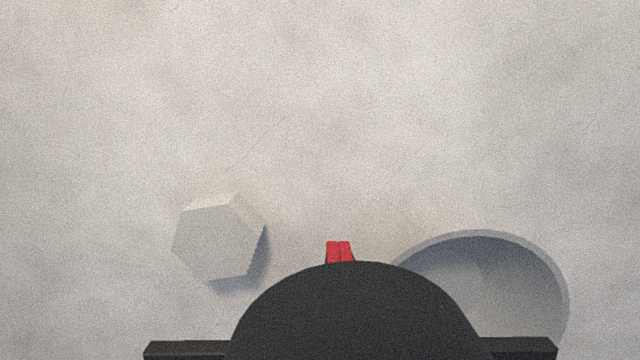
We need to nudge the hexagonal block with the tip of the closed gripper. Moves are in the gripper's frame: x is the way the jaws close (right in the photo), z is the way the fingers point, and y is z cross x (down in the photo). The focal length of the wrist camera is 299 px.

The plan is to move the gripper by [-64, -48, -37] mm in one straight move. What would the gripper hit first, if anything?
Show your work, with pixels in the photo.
Path of the gripper's tip: [337, 258] to [169, 195]
Height above the table: 15 mm to 53 mm
Nothing is in the way.
Answer: Nothing
